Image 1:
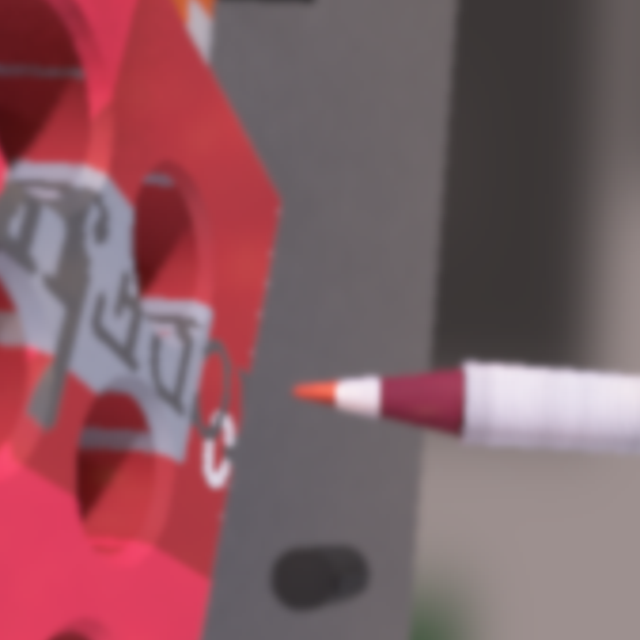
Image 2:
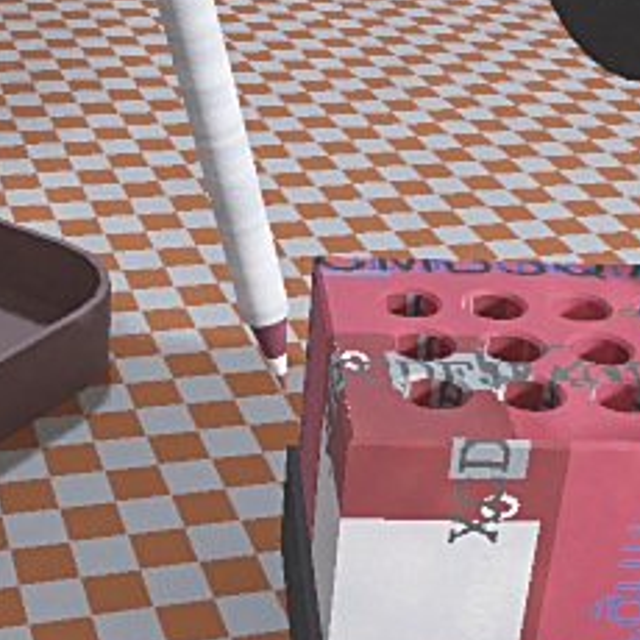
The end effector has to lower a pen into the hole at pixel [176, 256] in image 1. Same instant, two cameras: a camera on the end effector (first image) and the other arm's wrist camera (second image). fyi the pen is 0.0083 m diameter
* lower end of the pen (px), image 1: (294, 392)
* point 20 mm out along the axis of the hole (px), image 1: (440, 270)
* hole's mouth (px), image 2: (435, 390)
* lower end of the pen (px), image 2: (285, 389)
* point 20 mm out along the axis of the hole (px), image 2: (447, 290)
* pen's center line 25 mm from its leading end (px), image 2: (255, 273)
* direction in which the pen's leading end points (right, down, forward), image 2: [0.21, 0.79, 0.58]
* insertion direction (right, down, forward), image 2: [-0.05, 0.87, 0.49]
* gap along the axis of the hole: 0.3 mm
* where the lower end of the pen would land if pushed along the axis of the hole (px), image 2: (285, 390)
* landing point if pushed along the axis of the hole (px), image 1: (291, 391)
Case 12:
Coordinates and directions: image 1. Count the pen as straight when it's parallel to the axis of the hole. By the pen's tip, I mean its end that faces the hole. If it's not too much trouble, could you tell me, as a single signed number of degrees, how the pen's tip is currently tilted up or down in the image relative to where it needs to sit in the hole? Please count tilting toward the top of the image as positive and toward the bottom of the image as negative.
+1.6°
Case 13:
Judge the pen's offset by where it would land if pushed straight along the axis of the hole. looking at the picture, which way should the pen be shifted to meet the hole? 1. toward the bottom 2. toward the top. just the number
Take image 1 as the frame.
2
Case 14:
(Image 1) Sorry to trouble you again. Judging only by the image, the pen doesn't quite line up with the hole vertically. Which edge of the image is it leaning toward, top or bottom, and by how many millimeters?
Bottom, 10.9 mm
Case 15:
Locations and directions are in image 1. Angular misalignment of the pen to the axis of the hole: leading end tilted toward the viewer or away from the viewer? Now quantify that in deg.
16.5° toward
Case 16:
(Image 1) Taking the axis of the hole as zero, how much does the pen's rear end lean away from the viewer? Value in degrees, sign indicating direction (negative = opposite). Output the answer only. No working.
16.5
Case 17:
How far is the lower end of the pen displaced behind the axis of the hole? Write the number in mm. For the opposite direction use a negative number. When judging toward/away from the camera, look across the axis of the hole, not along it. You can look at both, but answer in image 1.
24.8
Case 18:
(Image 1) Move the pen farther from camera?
No
